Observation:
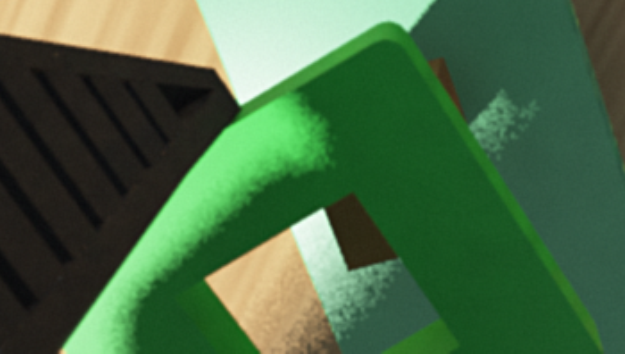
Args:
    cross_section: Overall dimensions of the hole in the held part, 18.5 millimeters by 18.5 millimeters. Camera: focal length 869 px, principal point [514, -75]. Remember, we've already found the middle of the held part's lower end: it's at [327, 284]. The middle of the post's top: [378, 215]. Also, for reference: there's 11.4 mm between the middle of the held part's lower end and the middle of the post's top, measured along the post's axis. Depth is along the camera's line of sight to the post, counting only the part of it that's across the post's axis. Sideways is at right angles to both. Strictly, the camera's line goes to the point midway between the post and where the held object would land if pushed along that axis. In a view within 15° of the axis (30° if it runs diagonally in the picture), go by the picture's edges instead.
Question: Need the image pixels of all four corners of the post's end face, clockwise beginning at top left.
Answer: [312, 183], [409, 156], [442, 246], [348, 272]
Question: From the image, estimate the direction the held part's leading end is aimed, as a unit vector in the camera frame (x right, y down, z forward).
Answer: [-0.10, -0.19, 0.98]
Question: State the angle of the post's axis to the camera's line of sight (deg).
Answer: 33
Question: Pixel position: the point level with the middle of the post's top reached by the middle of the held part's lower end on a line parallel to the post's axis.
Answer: [353, 221]
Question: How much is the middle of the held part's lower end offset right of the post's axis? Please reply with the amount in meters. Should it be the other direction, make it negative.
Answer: -0.002
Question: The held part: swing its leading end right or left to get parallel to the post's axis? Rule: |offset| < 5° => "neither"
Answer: right
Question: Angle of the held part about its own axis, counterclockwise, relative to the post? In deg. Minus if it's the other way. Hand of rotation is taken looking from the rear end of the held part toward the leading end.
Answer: 12
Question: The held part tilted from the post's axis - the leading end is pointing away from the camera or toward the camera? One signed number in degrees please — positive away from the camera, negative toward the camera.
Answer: 4
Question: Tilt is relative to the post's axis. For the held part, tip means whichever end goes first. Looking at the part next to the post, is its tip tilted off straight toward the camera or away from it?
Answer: Its tip is tilted off away from the camera.
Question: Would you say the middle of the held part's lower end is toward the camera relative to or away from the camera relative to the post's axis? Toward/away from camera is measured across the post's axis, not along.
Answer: away
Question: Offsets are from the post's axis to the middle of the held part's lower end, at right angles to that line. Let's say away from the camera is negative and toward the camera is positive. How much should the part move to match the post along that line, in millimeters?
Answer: +2 mm
